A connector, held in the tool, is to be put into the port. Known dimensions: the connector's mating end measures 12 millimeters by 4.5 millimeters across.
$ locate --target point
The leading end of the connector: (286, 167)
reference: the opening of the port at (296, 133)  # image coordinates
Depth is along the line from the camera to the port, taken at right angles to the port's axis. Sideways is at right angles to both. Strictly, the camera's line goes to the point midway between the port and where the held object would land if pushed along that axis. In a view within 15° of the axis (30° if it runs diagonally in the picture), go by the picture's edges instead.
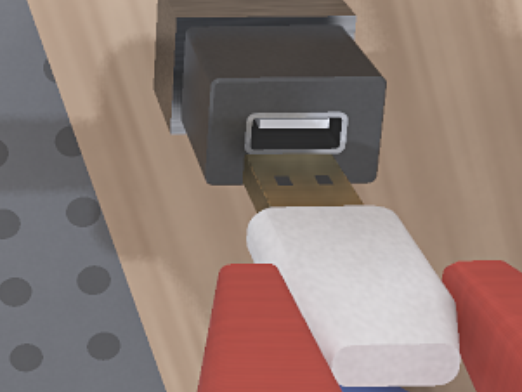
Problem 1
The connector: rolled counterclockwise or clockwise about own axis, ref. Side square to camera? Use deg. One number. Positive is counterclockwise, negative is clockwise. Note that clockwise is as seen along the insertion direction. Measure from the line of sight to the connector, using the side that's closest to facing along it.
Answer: -29

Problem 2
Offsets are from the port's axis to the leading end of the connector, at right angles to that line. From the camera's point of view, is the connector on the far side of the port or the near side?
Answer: The far side

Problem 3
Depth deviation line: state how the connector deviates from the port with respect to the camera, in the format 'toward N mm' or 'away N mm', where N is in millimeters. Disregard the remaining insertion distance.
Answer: away 2.0 mm
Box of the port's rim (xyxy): [250, 116, 342, 149]
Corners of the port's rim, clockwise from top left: (252, 117), (342, 116), (339, 148), (250, 149)
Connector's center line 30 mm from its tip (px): (389, 352)
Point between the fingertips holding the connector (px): (357, 284)
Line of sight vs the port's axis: 39 deg
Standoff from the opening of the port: 2.5 mm
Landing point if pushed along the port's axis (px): (280, 155)
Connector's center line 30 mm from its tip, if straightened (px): (388, 355)
